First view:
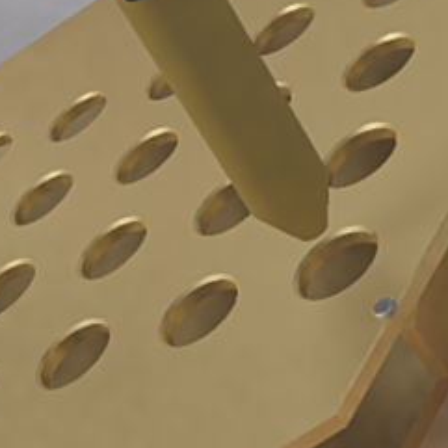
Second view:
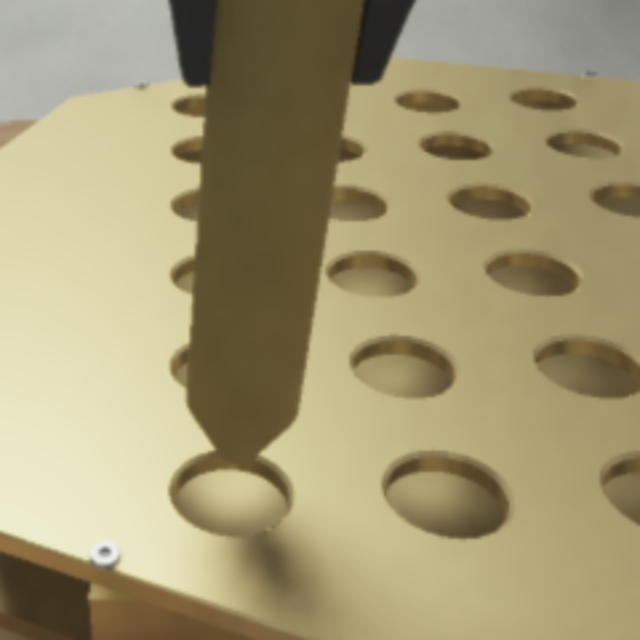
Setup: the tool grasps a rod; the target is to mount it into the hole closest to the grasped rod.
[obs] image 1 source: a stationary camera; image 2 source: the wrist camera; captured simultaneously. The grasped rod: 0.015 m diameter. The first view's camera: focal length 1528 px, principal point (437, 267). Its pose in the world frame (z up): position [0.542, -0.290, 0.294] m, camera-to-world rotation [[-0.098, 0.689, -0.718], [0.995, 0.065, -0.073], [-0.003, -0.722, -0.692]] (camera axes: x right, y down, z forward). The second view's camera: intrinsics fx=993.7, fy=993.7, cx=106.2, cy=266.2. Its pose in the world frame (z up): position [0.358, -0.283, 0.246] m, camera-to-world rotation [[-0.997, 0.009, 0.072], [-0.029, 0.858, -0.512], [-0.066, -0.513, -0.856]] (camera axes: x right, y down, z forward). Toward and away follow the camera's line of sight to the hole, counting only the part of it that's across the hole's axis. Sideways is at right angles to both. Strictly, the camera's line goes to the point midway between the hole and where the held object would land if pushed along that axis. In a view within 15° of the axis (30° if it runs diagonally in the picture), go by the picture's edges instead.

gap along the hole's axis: 7.7 mm
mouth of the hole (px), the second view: (231, 490)
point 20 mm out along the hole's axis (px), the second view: (233, 375)
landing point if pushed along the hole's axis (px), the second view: (235, 491)
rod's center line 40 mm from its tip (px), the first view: (199, 44)
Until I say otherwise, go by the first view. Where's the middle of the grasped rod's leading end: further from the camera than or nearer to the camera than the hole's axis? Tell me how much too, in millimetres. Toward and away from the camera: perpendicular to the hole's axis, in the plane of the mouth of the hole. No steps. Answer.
further, 0.5 mm
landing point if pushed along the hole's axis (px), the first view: (336, 260)
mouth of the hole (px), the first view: (335, 262)
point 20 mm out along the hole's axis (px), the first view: (273, 183)
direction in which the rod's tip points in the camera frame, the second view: [0.00, 0.82, 0.58]
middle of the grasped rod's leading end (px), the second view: (236, 449)
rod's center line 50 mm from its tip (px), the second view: (273, 117)
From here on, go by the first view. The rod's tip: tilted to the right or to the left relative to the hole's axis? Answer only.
left
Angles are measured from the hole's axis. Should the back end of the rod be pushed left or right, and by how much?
Left, 6°
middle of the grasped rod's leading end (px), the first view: (313, 230)
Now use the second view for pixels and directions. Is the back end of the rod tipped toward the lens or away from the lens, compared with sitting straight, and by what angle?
Toward the lens, 5°
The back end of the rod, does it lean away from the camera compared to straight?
No
